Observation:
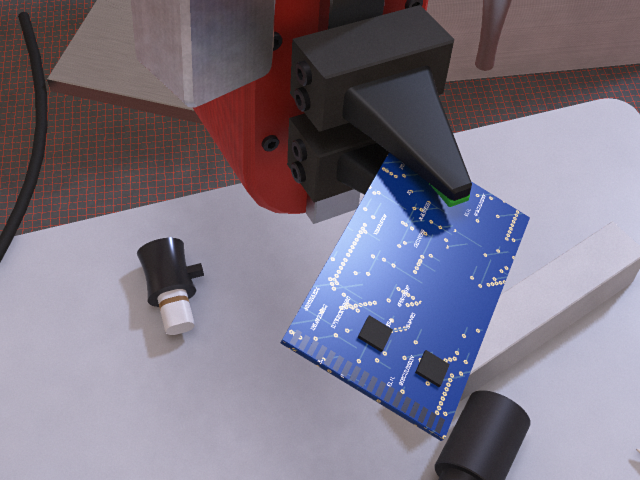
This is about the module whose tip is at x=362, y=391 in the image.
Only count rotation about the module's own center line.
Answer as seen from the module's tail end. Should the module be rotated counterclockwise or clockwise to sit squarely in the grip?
clockwise
